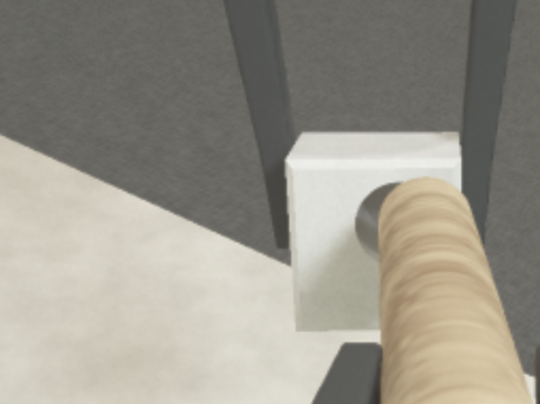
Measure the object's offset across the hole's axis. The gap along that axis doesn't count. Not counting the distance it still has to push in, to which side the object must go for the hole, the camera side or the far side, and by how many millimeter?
To the far side, 5 mm.

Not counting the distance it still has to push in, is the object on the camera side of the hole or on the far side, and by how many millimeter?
On the camera side, 5 mm.

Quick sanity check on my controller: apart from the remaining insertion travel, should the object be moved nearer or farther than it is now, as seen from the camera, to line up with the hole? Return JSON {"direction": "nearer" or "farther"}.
{"direction": "farther"}

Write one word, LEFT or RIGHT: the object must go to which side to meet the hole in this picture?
LEFT

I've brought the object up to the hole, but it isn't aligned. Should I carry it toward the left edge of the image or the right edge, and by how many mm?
The left edge, 6 mm

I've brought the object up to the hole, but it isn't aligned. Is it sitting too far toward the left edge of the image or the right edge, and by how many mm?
The right edge, 6 mm

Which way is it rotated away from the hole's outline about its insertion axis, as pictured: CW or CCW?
CW

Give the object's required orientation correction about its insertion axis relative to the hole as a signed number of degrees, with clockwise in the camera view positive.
-3°

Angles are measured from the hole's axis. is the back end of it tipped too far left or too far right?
right

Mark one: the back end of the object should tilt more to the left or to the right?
left
